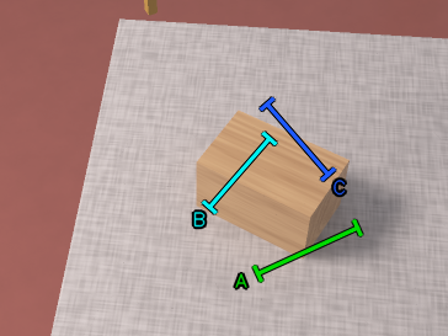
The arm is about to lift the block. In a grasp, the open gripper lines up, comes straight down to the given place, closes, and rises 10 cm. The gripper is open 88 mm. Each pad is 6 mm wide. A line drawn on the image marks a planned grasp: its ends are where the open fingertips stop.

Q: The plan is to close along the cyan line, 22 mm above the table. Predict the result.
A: It's held firmly, and lifts cleanly.
